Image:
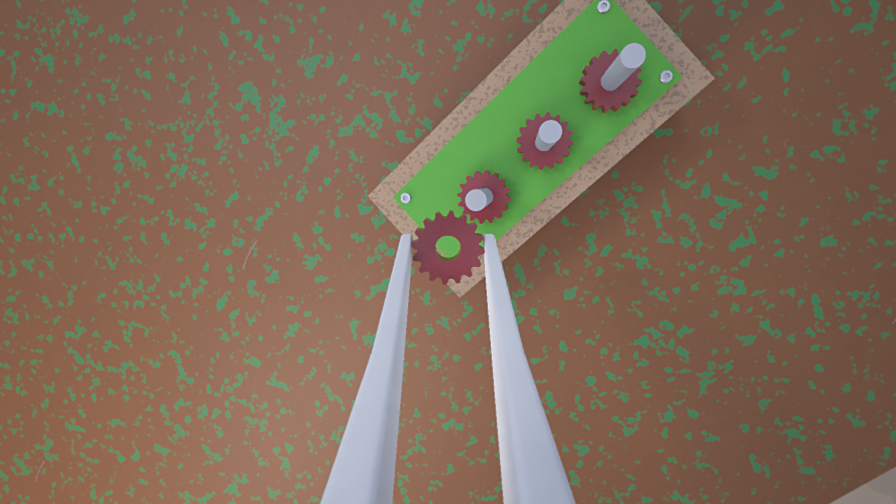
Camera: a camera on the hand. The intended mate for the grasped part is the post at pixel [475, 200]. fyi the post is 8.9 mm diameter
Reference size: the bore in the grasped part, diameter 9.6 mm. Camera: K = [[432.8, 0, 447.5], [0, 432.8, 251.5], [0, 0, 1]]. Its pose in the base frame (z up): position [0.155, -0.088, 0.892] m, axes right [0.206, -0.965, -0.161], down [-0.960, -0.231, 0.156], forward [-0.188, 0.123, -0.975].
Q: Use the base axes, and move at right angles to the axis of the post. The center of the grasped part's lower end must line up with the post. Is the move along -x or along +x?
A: +x
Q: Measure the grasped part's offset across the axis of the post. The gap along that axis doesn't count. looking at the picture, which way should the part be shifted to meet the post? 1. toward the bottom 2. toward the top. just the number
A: 2
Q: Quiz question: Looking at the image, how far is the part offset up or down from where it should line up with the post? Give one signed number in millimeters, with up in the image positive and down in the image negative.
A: -17 mm
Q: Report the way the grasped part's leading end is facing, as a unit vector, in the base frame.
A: [-0.03, 0.16, -0.99]
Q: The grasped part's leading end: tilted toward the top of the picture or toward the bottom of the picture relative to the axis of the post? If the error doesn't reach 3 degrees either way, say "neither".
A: neither
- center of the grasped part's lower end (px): x=447, y=245
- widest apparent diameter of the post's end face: 21 px
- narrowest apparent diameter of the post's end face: 21 px
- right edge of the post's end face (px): x=486, y=200
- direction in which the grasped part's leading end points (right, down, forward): [0.00, -0.16, 0.99]
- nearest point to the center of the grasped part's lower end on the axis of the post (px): x=471, y=202
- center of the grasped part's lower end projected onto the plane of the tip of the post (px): x=454, y=239
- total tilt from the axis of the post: 9 degrees
